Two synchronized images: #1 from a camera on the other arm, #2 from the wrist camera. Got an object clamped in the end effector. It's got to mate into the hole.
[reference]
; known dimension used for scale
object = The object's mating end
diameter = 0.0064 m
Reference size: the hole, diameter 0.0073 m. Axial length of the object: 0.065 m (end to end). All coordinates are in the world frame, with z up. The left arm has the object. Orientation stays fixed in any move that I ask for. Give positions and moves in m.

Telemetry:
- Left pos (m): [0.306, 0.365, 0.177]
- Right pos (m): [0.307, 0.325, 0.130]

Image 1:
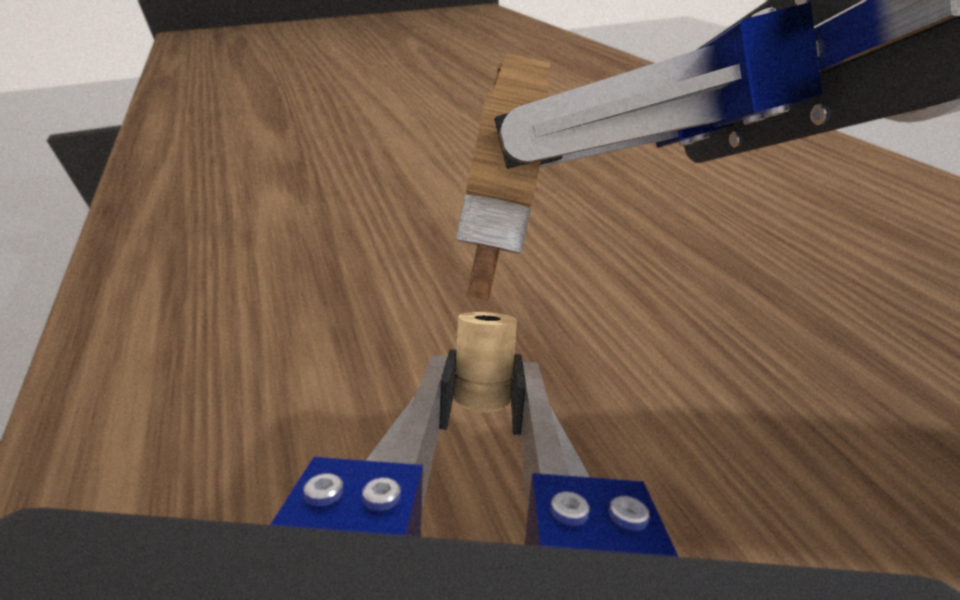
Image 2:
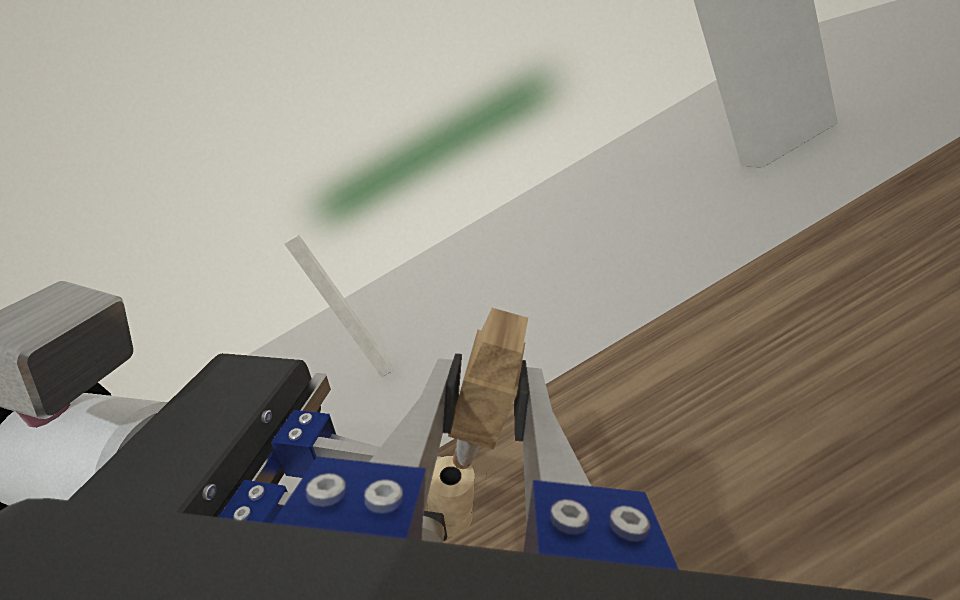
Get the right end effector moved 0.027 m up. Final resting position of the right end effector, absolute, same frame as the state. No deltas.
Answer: [0.307, 0.325, 0.157]
